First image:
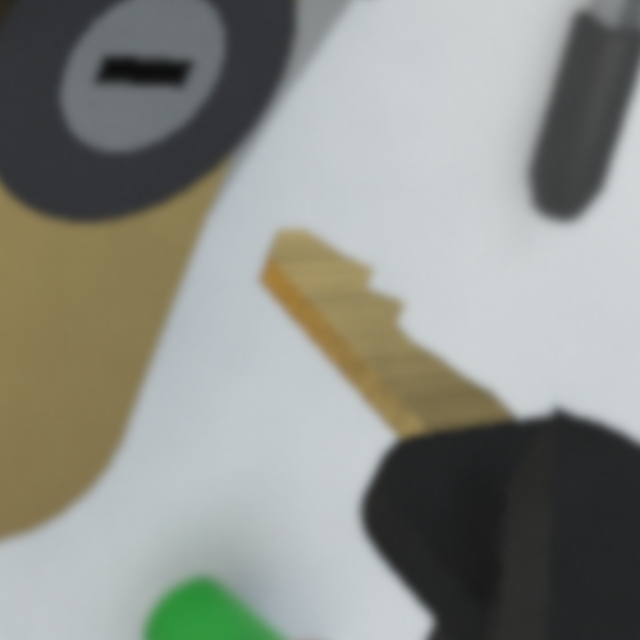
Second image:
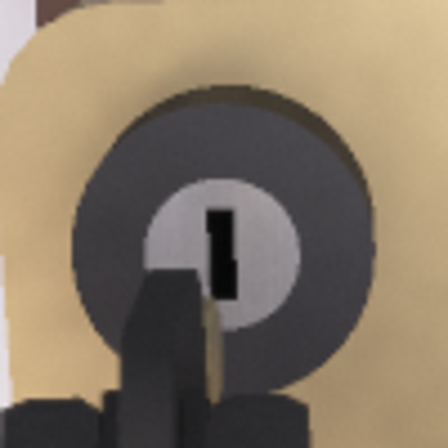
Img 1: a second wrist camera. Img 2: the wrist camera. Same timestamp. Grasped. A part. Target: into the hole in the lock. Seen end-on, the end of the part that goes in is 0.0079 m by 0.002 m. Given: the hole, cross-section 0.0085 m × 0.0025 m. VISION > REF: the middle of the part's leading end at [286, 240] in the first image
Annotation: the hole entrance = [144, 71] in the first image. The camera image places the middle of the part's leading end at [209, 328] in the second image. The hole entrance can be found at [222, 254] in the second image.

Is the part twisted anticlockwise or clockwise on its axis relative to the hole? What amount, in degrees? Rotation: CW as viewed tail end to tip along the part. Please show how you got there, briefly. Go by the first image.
Across its tip, its midline runs from [280, 252] to [291, 227]
Matched to the hole, that would run from [280, 252] to [291, 227]
So it's rolled about 0°
So: 0 degrees

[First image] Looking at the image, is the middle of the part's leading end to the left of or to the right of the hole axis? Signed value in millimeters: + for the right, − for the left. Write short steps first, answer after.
Tip at [286, 240], hole at [144, 71]
Gap along the axis ≈ 21.6 mm
Pushed straight in, it lands at [134, 77]
Its miss has a component of 11.1 px to the left
Scale that way ≈ 13.42 px/mm
Offset = 11.1 / 13.42 = 0.8 mm
So: -0.8

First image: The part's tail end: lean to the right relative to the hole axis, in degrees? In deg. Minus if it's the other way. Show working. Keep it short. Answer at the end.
Tip at [286, 240]
20 mm back along its center line: [467, 435]
If it were straight, that would be at [470, 433]
The difference has a component of 2.9 px to the left
At about 16.92 px/mm, that's 2.9 / 16.92 = 0.2 mm
Its tail end leans asin(0.2 / 20) = 1° that way, so its tip points to the right
So: -1

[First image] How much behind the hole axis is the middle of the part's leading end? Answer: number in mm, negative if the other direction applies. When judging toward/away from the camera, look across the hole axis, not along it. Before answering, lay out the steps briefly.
The first image: tip at [286, 240], hole at [144, 71]
The second image: tip at [209, 328], hole at [222, 254]
Let g be the gap along the axis, d the offset away from the first image's camera, and s the offset to the right in the first image
s ≈ -0.8 mm
In the first image it looks 14.6 mm out along the axis: 0.68 g + 0.73 d = 14.6
In the second image it looks 5.8 mm out along the axis: 0.25 g - 0.93 d - 0.26 s = 5.8
Solving: g = 21.7 mm, d = -0.2 mm
So: -0.2
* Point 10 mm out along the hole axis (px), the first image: [209, 140]
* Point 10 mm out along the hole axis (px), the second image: [213, 283]
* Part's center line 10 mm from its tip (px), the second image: [199, 367]
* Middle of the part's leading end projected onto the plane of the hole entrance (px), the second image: [228, 262]
